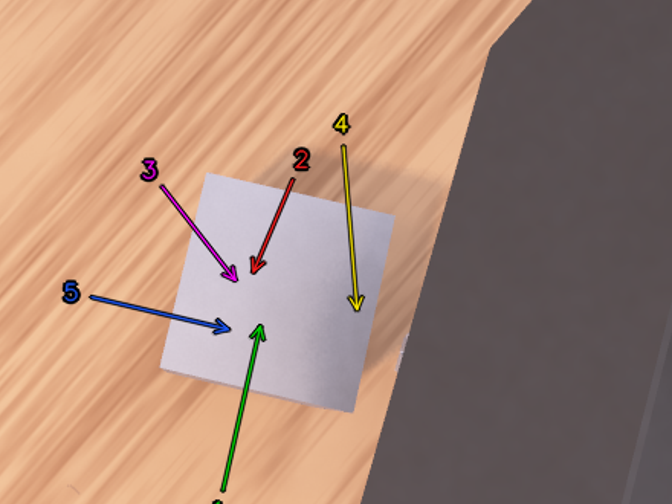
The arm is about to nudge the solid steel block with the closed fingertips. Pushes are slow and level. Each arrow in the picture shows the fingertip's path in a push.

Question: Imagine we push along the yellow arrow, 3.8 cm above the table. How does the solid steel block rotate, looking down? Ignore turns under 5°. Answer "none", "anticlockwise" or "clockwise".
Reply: clockwise
